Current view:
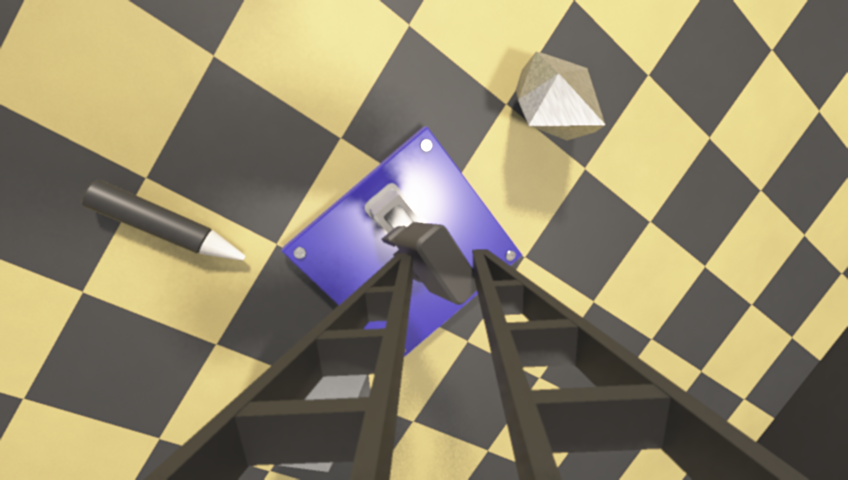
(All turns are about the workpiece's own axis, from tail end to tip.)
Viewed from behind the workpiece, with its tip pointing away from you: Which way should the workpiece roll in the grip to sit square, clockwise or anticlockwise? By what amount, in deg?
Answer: Clockwise, 32.5°
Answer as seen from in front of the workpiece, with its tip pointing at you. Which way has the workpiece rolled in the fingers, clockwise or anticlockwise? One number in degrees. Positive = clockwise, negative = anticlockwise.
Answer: +32.5
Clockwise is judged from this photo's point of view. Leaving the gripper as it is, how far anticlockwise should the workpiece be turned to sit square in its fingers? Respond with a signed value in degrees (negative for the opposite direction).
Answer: -32.5
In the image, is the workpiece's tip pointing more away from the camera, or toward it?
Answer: Away
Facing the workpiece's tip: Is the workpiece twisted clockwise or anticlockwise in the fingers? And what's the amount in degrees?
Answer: Clockwise, 32.5°
